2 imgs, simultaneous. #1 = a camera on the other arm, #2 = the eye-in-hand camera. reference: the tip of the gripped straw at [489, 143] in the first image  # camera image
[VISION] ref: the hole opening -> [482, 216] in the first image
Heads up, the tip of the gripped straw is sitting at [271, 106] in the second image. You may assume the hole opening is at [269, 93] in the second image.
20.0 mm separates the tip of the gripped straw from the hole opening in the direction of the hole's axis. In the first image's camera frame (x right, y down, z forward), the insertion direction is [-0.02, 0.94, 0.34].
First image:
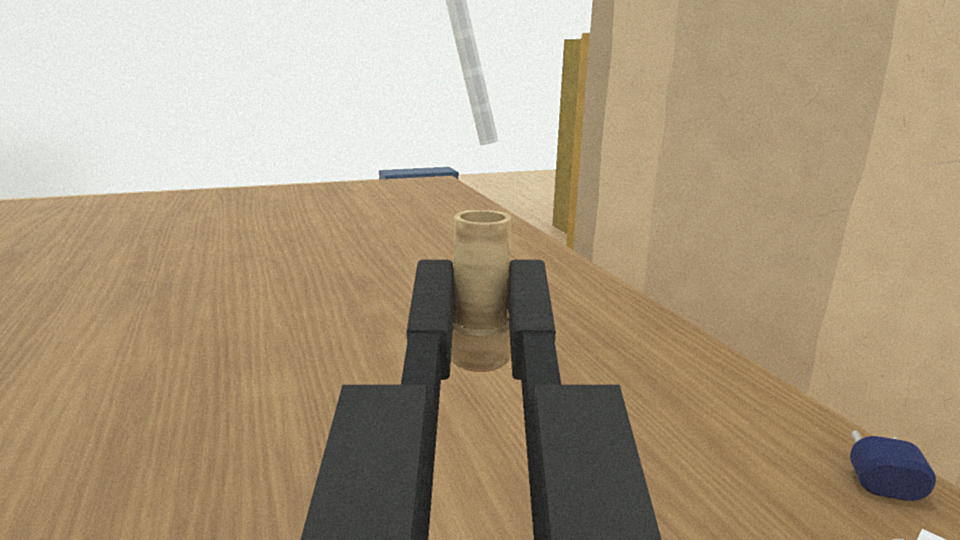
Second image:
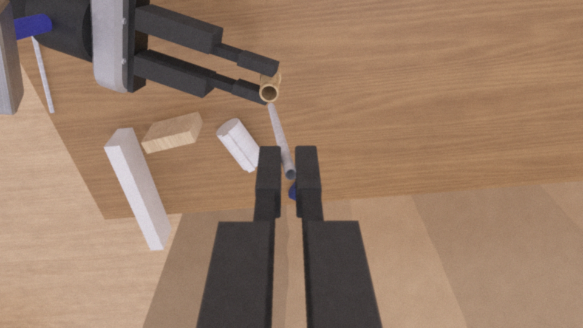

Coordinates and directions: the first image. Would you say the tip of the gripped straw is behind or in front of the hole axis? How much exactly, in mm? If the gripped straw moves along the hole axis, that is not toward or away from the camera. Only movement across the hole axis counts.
Behind, 2.7 mm
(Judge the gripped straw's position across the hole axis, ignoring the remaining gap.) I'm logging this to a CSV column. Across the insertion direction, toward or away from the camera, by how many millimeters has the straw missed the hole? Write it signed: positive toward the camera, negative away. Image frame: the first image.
-2.7
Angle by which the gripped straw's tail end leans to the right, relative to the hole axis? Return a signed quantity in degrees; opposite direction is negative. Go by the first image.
-15
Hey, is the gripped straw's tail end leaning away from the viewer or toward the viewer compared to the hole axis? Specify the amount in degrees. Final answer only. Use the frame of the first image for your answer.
Away, 2 degrees
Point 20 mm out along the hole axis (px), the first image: [484, 144]
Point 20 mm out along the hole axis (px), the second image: [268, 104]
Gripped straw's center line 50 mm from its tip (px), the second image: [275, 122]
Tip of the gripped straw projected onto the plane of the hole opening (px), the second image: [271, 95]
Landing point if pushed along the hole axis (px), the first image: [487, 214]
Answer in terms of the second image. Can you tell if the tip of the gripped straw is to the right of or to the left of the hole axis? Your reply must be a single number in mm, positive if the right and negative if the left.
2.4
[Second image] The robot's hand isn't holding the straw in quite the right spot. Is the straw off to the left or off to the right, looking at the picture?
It's off to the right.
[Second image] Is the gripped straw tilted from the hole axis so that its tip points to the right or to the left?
Left
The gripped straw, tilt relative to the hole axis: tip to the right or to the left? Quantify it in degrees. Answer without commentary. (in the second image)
Left, 4 degrees
